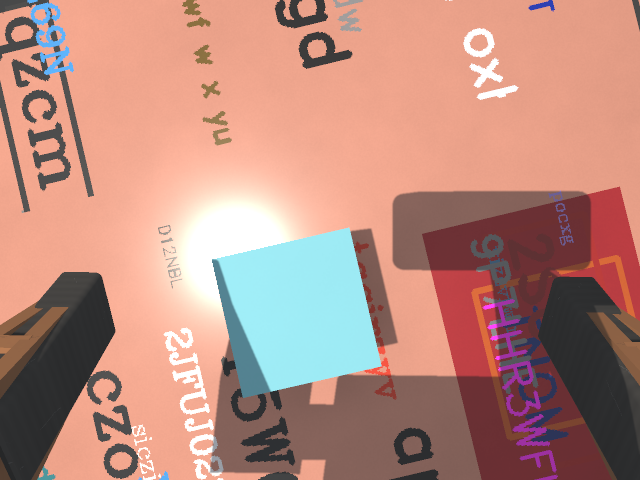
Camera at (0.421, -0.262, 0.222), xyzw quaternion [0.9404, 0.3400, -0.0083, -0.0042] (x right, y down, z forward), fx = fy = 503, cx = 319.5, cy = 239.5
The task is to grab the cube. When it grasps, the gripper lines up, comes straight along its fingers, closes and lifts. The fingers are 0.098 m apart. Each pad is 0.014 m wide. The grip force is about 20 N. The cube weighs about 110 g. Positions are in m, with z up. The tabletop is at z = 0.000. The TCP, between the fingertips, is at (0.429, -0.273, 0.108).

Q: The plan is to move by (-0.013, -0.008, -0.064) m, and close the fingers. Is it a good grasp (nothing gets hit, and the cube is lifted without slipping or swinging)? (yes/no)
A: yes

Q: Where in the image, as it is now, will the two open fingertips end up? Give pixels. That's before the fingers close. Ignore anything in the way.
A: (145, 277) and (422, 280)

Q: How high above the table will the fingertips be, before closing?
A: 0.044 m
